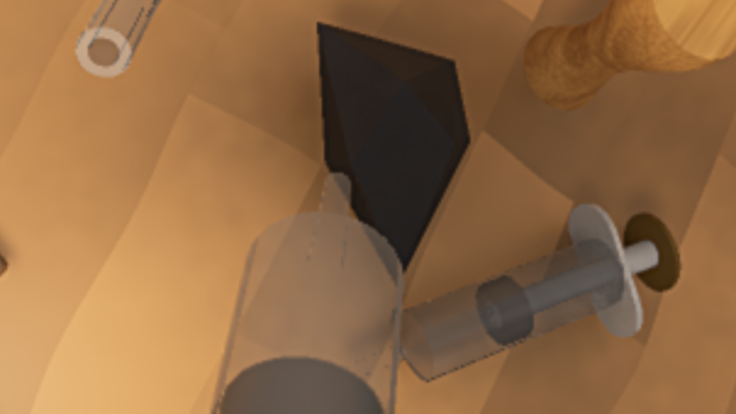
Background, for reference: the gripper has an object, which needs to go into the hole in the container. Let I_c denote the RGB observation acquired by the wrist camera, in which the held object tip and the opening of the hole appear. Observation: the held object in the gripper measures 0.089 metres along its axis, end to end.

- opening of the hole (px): (103, 52)
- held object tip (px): (337, 183)
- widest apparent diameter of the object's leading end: 26 px
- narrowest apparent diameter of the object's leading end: 22 px
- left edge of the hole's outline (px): (87, 47)
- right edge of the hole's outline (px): (119, 56)
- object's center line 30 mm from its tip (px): (312, 347)
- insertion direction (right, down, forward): [0.09, -0.75, 0.65]
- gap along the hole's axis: 23.7 mm
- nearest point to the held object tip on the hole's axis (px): (56, 141)
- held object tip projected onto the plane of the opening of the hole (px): (350, 89)
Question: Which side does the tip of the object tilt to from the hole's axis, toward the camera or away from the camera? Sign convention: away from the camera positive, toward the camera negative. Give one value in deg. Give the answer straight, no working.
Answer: 0.5
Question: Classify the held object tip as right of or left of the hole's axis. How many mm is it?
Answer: right, 33.9 mm
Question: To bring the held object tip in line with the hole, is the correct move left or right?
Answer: left
